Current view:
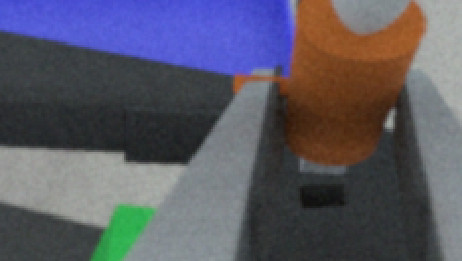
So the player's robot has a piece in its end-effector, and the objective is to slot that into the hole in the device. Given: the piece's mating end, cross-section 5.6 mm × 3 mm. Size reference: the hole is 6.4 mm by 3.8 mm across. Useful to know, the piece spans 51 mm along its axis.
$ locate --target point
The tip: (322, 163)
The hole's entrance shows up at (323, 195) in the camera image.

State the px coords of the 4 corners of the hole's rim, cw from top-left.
(299, 184), (345, 182), (347, 205), (300, 208)
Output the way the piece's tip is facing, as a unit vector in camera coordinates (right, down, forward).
[-0.13, 0.45, 0.88]
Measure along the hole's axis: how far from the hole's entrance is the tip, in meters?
0.0113 m
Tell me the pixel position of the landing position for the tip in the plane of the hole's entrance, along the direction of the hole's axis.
(323, 208)
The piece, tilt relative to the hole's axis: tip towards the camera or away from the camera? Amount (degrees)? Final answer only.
Away, 8°
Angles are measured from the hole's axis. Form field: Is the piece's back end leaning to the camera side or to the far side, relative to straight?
The back end leans 8° to the camera side.
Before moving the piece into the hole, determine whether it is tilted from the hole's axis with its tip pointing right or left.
Left
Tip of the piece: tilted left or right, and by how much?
Left by 7°
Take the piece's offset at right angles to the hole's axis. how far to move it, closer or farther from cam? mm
farther, 2.1 mm
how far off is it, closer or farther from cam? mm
closer, 2.1 mm
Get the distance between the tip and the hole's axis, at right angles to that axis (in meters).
0.0021 m
